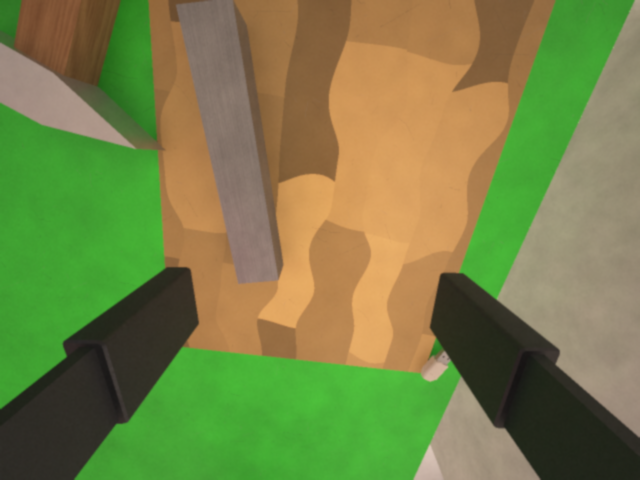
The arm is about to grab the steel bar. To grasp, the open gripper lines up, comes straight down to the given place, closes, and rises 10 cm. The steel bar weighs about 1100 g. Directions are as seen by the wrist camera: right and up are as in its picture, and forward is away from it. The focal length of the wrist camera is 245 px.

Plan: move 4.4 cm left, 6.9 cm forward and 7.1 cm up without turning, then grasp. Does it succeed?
Yes.

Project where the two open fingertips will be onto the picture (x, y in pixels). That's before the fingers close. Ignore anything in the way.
(182, 168) and (323, 172)

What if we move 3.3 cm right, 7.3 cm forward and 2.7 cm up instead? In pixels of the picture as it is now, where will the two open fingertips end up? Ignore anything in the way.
(295, 233) and (432, 236)

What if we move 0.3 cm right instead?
(204, 297) and (442, 301)
